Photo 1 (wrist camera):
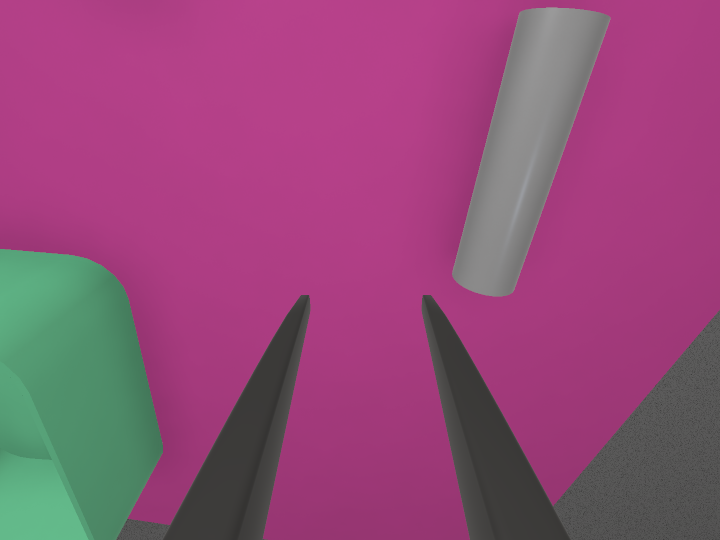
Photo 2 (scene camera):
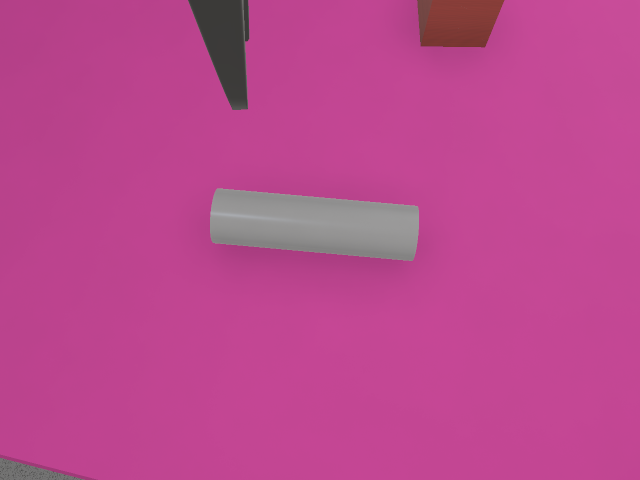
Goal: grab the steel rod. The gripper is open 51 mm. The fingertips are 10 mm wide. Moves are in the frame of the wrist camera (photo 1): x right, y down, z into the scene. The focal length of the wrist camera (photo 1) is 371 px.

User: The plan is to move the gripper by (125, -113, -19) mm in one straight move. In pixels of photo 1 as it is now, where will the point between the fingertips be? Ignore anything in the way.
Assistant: (673, 28)

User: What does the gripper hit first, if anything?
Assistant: Nothing
